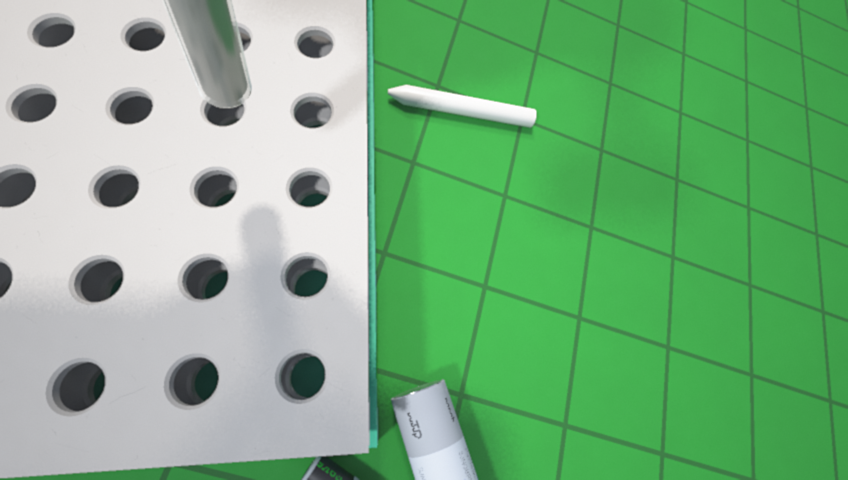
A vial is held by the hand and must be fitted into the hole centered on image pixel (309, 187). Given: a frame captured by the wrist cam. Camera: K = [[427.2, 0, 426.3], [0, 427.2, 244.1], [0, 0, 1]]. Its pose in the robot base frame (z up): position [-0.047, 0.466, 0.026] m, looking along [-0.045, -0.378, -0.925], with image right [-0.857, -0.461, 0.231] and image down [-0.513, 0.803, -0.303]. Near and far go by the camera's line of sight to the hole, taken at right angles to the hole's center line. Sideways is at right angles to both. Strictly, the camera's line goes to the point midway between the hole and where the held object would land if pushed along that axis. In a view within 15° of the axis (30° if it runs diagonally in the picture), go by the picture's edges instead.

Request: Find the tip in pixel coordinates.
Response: (226, 89)
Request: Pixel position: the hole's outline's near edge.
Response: (316, 204)
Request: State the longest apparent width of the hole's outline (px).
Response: 41
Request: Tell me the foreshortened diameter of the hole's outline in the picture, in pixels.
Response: 36
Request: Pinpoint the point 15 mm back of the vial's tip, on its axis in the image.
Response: (211, 41)
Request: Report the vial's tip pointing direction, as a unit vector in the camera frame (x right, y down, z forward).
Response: [-0.21, 0.36, 0.91]
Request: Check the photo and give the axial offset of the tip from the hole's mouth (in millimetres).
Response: 39.1
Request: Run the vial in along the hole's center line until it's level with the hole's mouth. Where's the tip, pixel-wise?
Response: (265, 166)
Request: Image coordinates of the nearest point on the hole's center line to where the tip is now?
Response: (285, 119)
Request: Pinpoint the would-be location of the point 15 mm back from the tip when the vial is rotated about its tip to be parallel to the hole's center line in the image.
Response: (203, 44)
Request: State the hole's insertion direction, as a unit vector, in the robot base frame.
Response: [-0.10, -0.06, -0.99]
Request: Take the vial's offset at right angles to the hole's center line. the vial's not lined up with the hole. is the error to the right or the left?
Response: to the left
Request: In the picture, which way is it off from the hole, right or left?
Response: left
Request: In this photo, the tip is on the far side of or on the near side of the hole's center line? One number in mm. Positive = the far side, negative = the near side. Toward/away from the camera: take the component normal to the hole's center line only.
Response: 13.0
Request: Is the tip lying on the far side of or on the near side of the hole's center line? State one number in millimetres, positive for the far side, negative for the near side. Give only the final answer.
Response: 13.0
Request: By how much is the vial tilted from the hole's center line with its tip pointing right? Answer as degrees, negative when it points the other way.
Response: -7
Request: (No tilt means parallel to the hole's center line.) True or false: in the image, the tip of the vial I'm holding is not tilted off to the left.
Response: False
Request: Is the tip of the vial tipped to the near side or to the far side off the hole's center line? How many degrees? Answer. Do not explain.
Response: 1° to the near side
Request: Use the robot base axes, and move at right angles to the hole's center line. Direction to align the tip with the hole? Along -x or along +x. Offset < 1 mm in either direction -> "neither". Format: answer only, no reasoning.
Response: -x
